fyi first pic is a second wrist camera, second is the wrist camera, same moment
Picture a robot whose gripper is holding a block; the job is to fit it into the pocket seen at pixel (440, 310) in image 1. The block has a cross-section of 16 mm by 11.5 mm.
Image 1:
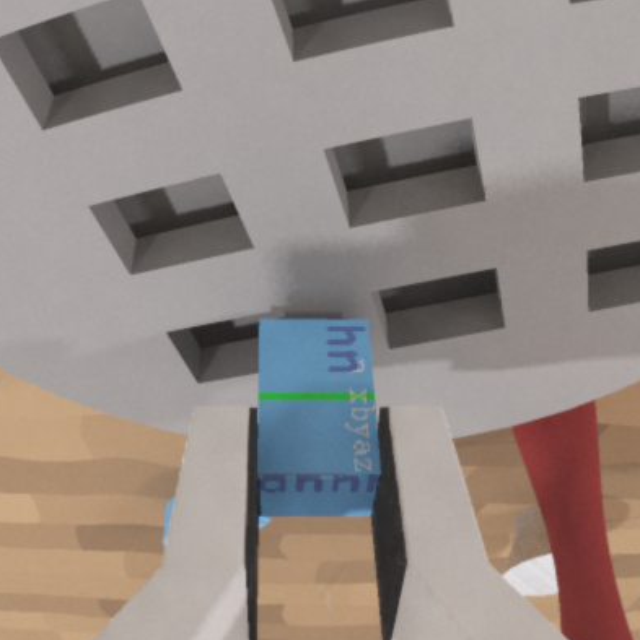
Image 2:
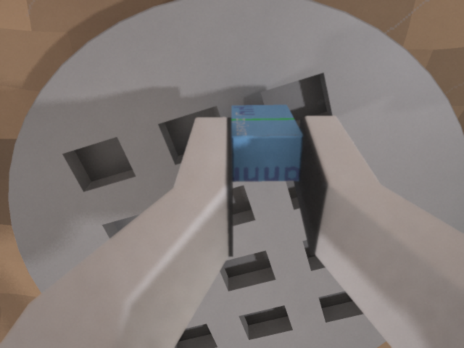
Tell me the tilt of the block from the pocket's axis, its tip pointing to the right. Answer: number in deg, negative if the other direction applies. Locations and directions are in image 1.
0
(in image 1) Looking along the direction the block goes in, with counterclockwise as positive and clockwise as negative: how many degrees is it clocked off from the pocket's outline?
-17°
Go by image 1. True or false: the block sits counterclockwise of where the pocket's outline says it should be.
False.
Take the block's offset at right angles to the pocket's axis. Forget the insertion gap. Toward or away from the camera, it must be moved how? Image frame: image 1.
Toward the camera
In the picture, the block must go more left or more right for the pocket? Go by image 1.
More right
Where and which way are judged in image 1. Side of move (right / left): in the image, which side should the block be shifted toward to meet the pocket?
Right
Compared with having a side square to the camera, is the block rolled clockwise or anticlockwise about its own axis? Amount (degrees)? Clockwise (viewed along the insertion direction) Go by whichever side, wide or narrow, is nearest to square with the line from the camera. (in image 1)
Clockwise, 3°
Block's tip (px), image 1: [312, 341]
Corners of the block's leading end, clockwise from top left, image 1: [259, 317], [367, 317], [361, 364], [260, 364]
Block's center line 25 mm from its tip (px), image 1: [317, 484]
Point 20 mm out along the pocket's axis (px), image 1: [457, 420]
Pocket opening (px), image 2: [195, 136]
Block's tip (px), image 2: [258, 123]
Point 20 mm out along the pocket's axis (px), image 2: [188, 162]
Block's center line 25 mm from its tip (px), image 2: [265, 156]
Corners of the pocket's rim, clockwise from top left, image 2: [157, 124], [216, 105], [231, 148], [175, 165]
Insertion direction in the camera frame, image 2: [-0.01, -0.43, 0.90]
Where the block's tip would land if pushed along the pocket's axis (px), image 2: [258, 121]
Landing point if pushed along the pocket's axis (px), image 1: [312, 329]
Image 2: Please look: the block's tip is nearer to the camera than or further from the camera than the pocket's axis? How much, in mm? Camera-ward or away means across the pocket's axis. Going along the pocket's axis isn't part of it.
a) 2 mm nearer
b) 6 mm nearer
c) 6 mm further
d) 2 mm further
b
